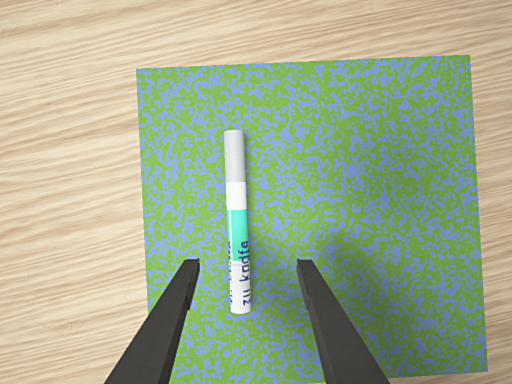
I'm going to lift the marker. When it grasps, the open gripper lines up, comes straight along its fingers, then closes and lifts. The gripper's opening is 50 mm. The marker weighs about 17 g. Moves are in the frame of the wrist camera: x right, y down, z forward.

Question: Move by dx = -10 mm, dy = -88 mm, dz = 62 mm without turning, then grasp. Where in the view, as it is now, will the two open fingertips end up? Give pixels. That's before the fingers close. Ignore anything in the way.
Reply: [201, 121] and [271, 122]

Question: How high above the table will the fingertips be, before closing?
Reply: 31 mm

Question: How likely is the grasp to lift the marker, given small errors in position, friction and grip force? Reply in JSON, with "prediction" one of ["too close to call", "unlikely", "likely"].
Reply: {"prediction": "unlikely"}
